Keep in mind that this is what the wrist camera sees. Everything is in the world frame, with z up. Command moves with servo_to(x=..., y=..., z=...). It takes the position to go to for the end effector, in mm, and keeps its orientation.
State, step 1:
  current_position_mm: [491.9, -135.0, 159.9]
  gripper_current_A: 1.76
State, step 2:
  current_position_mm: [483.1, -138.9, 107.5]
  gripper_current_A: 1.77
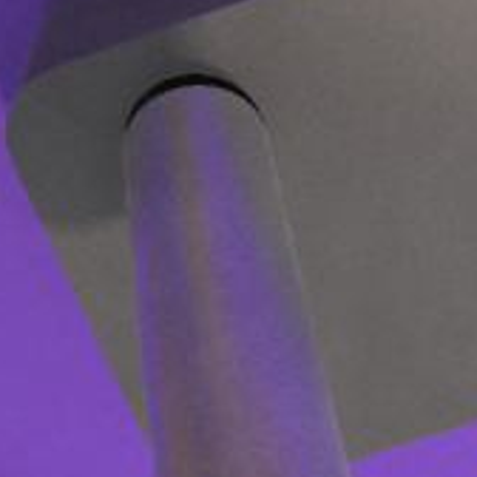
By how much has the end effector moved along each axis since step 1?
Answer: [-8.8, -3.9, -52.4]
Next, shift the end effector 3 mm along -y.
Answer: servo_to(x=483.1, y=-141.9, z=107.5)
